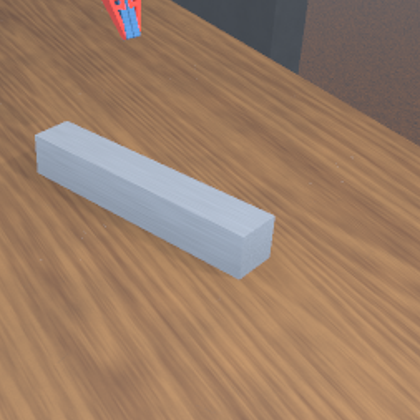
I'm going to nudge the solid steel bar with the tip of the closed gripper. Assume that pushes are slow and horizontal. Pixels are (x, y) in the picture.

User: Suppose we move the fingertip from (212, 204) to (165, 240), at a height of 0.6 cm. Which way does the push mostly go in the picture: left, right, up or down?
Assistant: left

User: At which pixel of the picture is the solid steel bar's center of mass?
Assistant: (144, 192)

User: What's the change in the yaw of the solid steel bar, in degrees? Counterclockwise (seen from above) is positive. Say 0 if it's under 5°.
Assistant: -28
